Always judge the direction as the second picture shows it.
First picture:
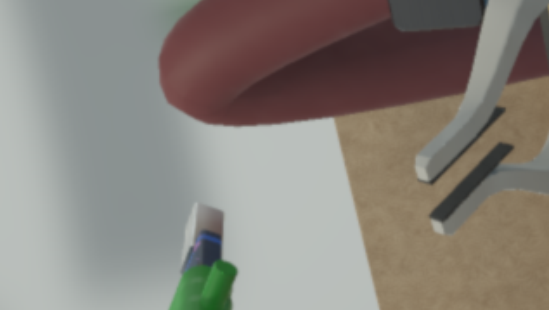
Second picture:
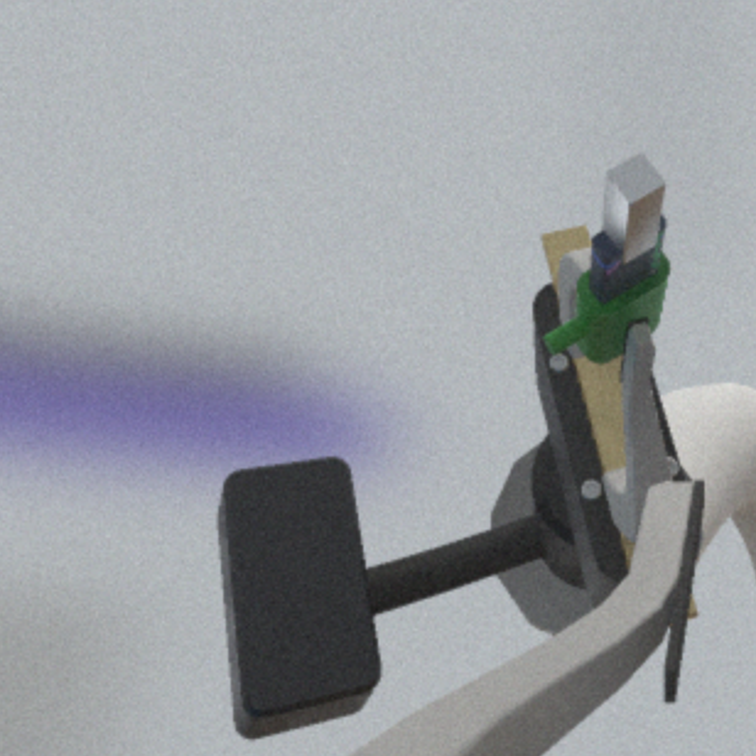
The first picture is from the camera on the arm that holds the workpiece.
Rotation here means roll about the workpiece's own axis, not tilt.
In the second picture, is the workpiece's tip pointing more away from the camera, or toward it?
Toward
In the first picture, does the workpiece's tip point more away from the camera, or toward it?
Away
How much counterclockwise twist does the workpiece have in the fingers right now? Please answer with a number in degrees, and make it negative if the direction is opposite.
19
